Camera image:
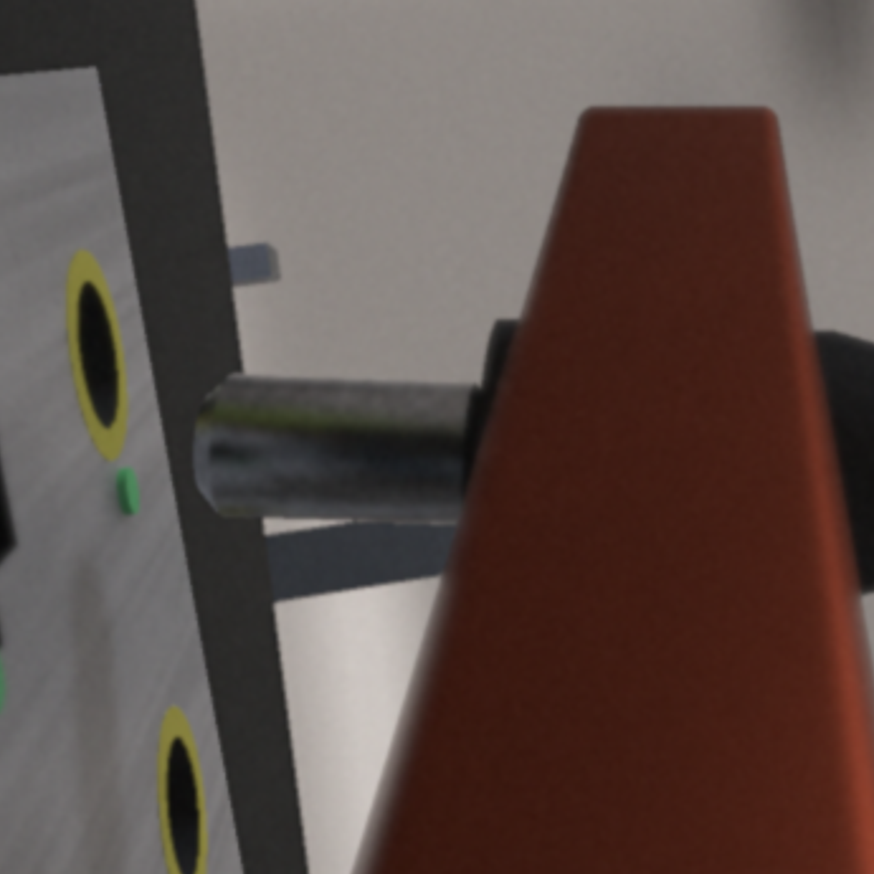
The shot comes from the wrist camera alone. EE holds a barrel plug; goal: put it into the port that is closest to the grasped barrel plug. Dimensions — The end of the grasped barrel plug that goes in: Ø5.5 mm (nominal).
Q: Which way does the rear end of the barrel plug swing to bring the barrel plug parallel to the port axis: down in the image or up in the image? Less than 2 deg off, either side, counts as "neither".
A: up
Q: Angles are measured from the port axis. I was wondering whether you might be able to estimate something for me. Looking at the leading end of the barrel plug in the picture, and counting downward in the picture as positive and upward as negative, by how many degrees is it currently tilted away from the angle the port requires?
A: -10°
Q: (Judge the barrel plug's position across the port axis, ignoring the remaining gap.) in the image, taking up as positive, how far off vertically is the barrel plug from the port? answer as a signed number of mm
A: -4 mm
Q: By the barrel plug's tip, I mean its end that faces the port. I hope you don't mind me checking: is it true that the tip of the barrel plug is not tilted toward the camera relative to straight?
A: Yes
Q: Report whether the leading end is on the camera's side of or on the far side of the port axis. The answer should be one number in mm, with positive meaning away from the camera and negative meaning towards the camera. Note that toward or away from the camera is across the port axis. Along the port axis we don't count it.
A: -5
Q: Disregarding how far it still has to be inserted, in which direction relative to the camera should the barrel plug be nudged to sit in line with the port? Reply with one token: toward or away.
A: away
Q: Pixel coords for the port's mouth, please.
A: (97, 355)
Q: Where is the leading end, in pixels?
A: (209, 444)
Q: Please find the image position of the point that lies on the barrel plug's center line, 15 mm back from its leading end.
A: (596, 457)
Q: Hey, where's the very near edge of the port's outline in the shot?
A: (78, 355)
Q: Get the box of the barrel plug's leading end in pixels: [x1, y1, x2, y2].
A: [193, 394, 223, 494]
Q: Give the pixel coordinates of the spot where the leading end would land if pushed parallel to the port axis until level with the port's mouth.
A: (82, 462)
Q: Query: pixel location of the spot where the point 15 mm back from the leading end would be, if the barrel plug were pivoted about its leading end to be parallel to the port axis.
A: (593, 387)
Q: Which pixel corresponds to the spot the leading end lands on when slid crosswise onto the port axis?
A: (215, 338)
